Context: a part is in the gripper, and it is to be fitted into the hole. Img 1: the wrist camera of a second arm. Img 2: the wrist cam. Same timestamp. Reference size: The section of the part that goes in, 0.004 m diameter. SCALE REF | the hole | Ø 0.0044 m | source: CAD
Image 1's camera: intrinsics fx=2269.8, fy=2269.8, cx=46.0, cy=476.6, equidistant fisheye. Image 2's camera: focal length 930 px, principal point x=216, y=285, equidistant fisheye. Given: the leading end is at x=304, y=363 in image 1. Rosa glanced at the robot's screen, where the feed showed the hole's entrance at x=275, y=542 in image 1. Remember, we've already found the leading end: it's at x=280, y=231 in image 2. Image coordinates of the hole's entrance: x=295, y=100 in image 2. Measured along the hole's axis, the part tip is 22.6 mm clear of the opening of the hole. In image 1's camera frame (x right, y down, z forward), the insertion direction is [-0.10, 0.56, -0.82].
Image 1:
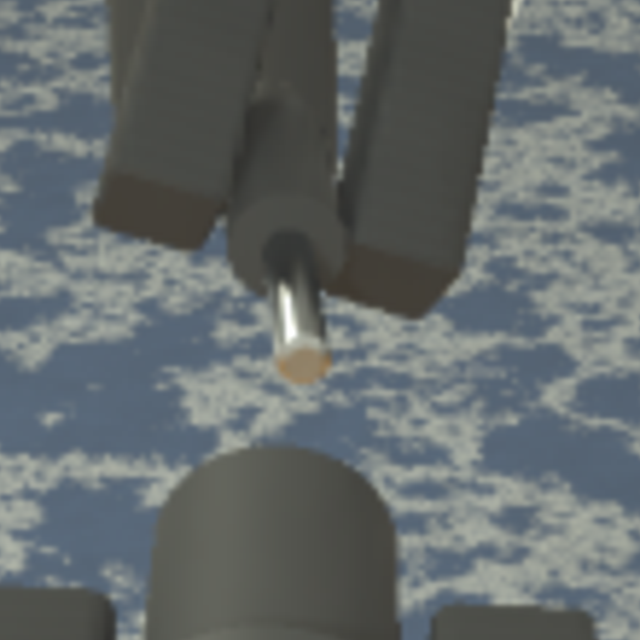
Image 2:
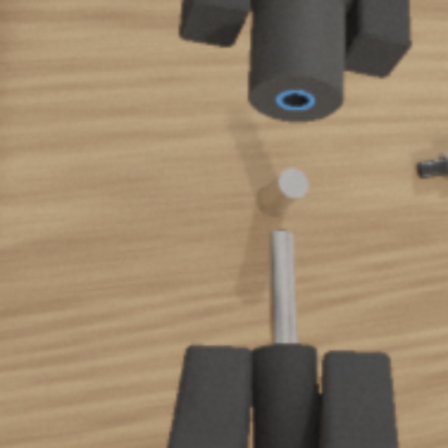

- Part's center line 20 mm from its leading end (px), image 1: x=285, y=236
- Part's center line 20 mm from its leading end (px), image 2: x=284, y=364
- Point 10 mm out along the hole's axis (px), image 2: x=294, y=156
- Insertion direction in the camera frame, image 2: [0.06, -0.94, 0.32]
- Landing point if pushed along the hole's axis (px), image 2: x=285, y=100
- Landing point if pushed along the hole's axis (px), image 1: x=300, y=550

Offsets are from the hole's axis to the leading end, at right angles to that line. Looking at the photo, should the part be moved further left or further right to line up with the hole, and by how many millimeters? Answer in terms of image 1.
Further left, 1.6 mm

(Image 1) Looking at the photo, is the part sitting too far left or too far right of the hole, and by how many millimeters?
Too far right, 1.6 mm

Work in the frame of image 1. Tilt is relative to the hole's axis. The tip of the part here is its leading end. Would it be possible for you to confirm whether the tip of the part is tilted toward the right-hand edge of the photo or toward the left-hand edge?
It is tilted toward the right-hand edge.

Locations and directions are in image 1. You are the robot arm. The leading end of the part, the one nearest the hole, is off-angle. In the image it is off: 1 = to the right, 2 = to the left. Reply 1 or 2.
1

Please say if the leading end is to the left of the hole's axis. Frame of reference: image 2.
Yes

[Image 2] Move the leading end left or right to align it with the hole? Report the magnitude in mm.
1.7 mm right

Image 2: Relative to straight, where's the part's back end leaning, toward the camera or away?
It's leaning away from the camera.

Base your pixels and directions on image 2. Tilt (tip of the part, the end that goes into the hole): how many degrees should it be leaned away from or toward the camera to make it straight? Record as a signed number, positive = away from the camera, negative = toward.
3°
